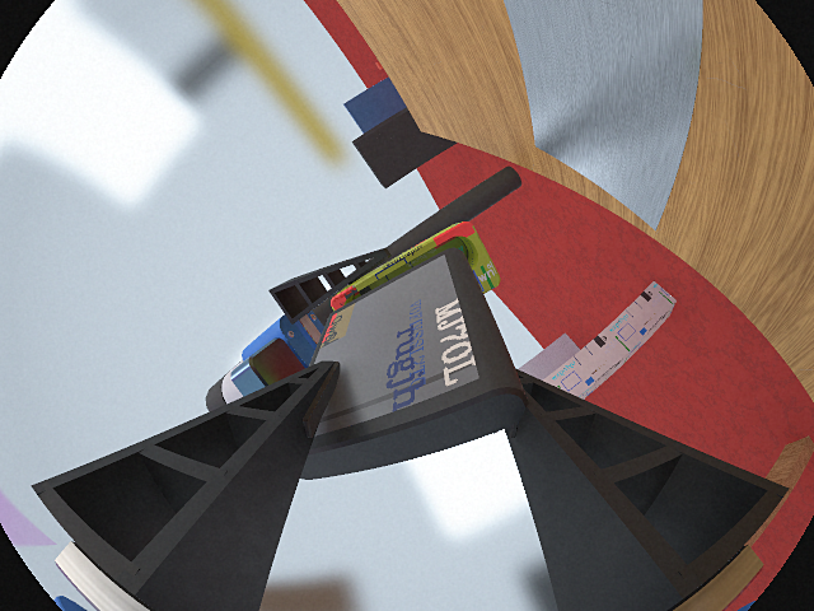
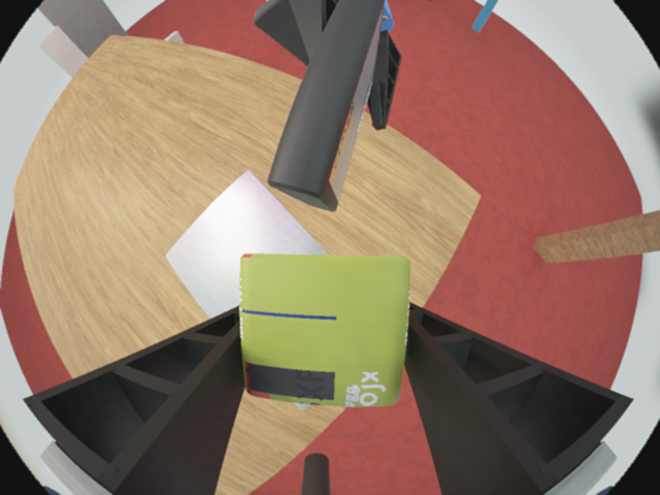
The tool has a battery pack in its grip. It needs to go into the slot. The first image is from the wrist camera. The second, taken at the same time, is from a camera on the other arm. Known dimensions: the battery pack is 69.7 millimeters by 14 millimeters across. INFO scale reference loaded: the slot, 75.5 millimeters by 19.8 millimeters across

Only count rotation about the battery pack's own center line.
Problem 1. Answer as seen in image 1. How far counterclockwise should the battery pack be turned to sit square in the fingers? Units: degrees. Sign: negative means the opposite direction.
-31

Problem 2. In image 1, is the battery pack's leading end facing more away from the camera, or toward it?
away
